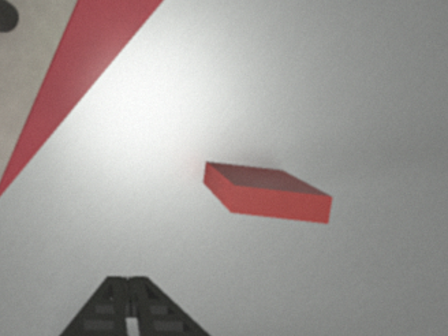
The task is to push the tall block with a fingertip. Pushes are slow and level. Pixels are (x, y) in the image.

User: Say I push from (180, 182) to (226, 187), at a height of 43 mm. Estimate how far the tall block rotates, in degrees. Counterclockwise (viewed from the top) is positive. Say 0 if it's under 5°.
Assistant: 0
